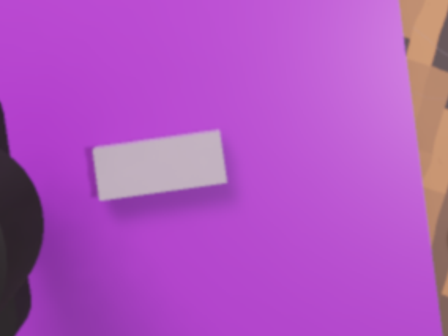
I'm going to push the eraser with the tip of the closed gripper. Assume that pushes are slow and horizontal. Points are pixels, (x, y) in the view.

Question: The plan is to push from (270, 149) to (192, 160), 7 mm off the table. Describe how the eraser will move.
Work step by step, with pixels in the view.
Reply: In the view, it goes mostly left.
The center of mass is at (160, 164).
The push's line passes through the center of mass.
Pushing left, through the center of mass, slides it with almost no turn.
Answer: It slides along with almost no turn.
